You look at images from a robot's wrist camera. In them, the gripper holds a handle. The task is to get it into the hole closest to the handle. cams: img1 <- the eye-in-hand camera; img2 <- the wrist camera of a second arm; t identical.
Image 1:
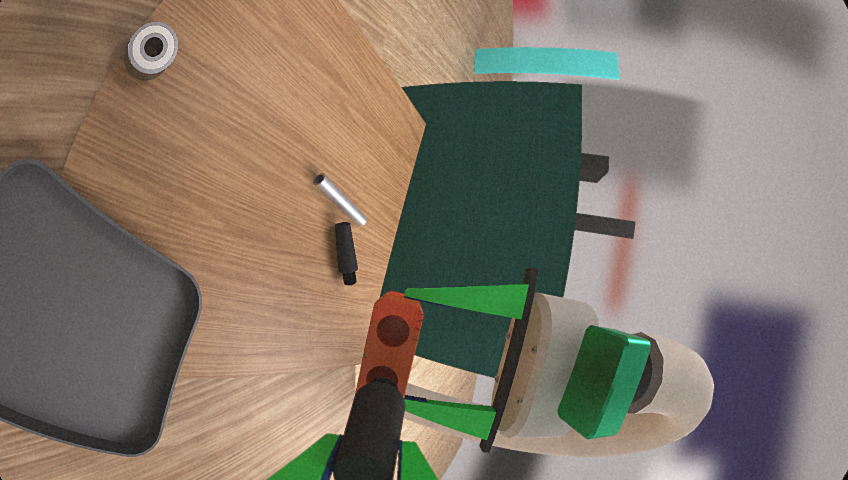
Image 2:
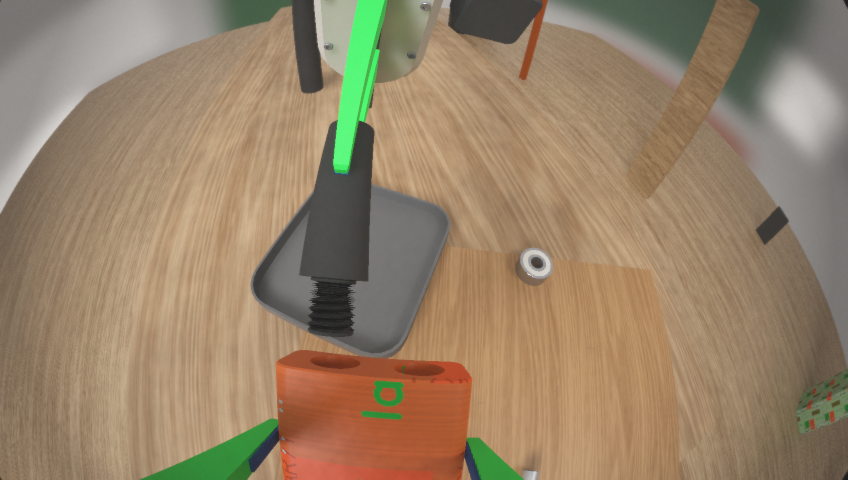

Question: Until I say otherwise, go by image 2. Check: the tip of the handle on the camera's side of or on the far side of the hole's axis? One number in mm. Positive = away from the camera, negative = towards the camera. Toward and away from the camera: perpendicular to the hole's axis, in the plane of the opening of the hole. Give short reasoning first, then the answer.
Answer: Image 2: tip at (330, 332), hole at (335, 361)
Image 1: tip at (382, 390), hole at (381, 380)
Let g be the gap along the axis, d the offset away from image 2's camera, and s the offset to the right in image 2
s ≈ -1.9 mm
In image 2 it looks 9.5 mm out along the axis: 0.97 g + 0.25 d = 9.5
In image 1 it looks 1.6 mm across the axis (right is positive): -0.96 d - 0.27 s = 1.6
Solving: g = 10.1 mm, d = -1.1 mm
Answer: -1.1

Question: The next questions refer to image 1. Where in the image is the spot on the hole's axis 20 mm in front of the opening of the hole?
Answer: (378, 394)

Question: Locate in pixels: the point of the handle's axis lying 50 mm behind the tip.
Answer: (371, 441)

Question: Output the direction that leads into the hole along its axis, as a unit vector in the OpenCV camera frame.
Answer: [-0.04, 0.12, 0.99]

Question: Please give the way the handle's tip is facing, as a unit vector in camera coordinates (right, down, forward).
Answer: [-0.04, 0.12, 0.99]

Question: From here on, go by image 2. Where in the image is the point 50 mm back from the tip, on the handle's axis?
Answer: (343, 186)

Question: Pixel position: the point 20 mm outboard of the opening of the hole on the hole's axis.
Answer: (337, 303)

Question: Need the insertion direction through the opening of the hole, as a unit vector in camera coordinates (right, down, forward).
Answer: [-0.06, 0.98, -0.17]

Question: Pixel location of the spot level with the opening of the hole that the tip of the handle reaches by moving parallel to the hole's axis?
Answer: (329, 362)

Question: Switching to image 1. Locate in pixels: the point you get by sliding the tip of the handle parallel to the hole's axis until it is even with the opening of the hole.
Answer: (384, 383)

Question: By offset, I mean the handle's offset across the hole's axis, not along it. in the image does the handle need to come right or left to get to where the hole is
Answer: left

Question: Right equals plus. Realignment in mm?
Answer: -1.6 mm
